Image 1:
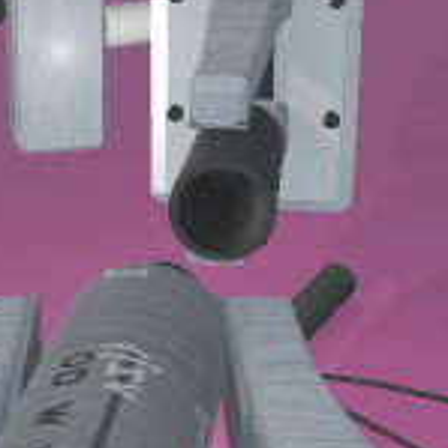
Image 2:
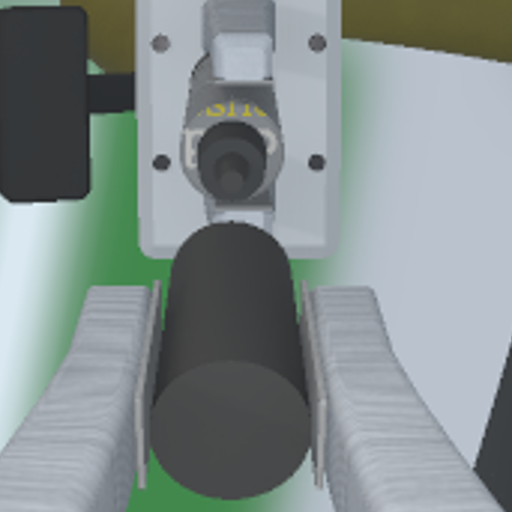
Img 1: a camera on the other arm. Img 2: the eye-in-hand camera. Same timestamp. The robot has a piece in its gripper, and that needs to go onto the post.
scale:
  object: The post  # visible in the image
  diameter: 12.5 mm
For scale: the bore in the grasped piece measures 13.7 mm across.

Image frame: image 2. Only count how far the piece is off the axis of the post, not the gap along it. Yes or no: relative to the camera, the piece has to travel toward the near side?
Yes
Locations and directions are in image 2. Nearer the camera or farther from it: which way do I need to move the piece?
Nearer the camera.
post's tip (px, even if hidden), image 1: (167, 283)
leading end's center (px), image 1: (221, 211)
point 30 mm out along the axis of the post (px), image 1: (192, 211)
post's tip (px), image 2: (231, 181)
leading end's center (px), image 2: (231, 277)
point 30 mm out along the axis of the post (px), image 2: (231, 246)
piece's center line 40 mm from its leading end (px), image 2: (230, 422)
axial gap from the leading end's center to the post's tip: 30.3 mm
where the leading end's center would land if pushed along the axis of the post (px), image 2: (231, 207)
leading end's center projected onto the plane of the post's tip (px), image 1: (201, 285)
